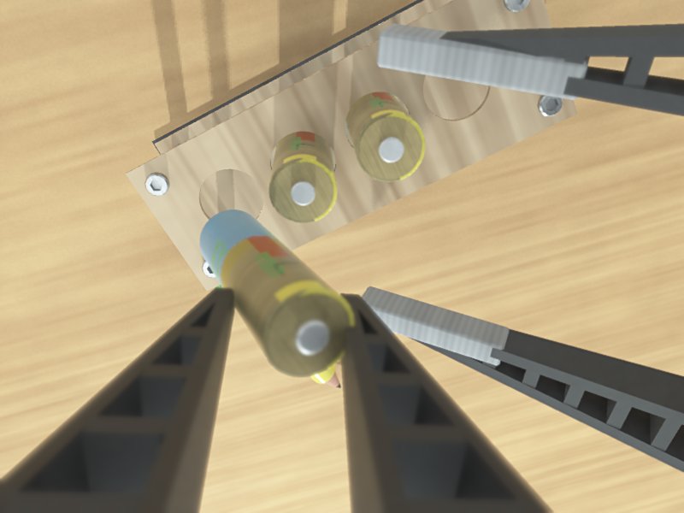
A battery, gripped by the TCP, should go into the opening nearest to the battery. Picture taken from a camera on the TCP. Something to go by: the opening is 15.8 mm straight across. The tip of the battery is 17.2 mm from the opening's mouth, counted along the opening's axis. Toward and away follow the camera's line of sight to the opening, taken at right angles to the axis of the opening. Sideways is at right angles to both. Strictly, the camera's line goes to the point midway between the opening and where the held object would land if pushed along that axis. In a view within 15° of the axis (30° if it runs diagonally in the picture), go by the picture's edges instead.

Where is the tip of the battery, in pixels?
(231, 240)

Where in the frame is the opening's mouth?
(231, 199)

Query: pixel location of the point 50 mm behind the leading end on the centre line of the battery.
(310, 334)

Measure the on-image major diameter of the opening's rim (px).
65 px

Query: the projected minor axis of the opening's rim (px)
59 px

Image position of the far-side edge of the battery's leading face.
(224, 270)

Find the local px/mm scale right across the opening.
4.1

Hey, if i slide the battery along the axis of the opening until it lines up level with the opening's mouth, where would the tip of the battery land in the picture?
(239, 212)

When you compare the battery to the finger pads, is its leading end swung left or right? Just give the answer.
Left

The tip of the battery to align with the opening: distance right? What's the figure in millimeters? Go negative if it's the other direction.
-2.9

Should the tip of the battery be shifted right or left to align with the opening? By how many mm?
Left, 2.9 mm

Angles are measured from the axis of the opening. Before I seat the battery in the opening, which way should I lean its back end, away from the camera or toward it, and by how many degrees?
Away from the camera, by 13 degrees.

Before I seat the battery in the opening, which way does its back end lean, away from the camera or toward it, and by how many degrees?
Toward the camera, by 13 degrees.

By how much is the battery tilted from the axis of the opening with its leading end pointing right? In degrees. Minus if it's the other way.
-17

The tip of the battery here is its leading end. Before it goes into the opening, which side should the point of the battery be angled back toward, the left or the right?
It should be angled back toward the right.
